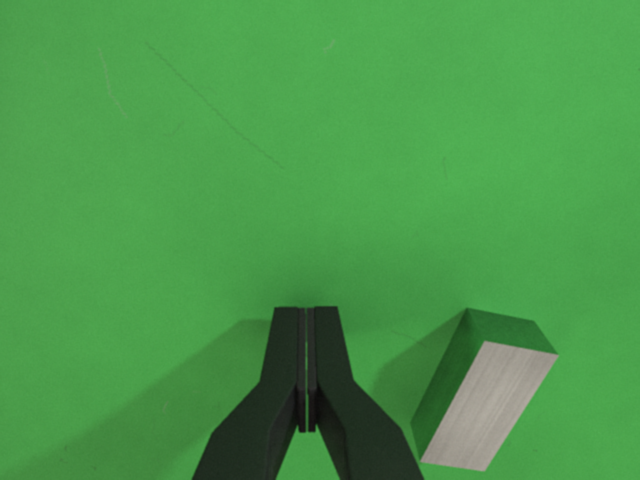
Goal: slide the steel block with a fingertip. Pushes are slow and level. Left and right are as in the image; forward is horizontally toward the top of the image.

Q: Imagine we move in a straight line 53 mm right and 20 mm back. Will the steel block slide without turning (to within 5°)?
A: No
